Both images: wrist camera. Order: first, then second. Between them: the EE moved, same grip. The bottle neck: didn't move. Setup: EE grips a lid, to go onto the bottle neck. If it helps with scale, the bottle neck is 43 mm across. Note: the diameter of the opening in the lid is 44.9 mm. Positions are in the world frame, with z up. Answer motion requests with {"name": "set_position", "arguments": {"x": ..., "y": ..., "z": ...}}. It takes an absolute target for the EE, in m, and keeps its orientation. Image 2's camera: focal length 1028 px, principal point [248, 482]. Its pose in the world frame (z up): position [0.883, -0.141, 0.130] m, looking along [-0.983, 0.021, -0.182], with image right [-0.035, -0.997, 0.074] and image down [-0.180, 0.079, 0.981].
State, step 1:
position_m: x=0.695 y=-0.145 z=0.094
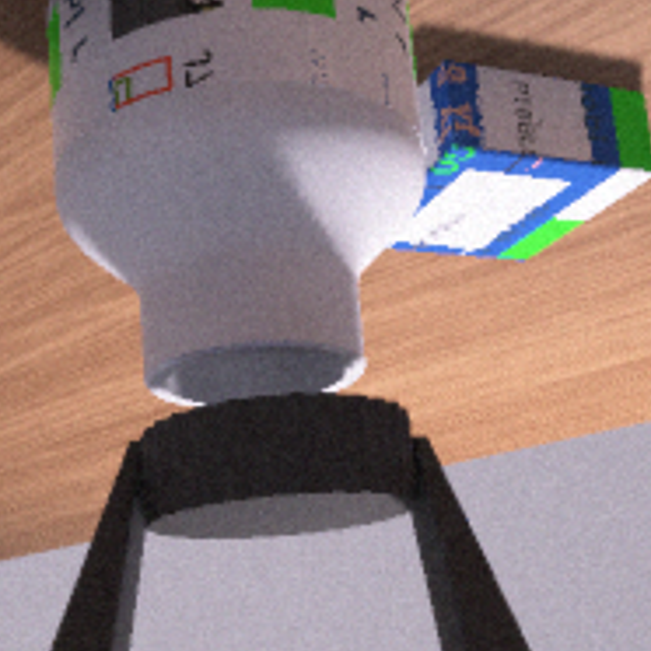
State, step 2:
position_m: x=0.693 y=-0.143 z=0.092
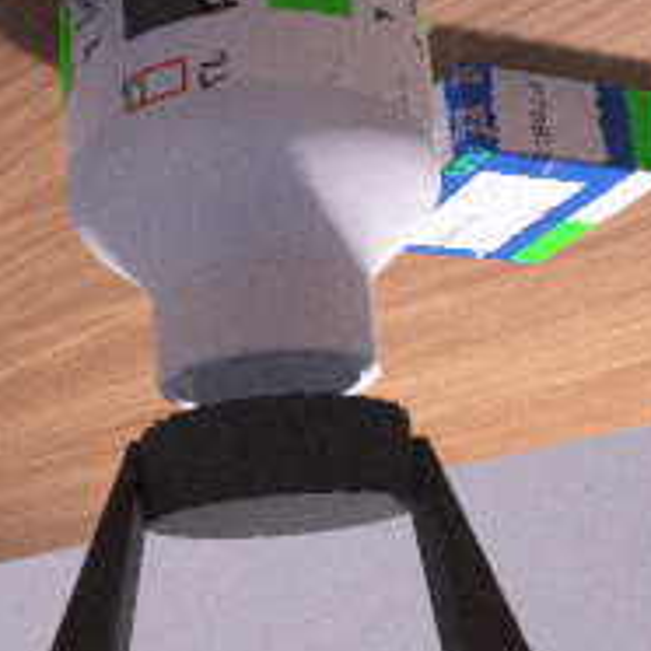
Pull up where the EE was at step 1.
x=0.695 y=-0.145 z=0.094
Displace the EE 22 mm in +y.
{"name": "set_position", "arguments": {"x": 0.693, "y": -0.121, "z": 0.092}}
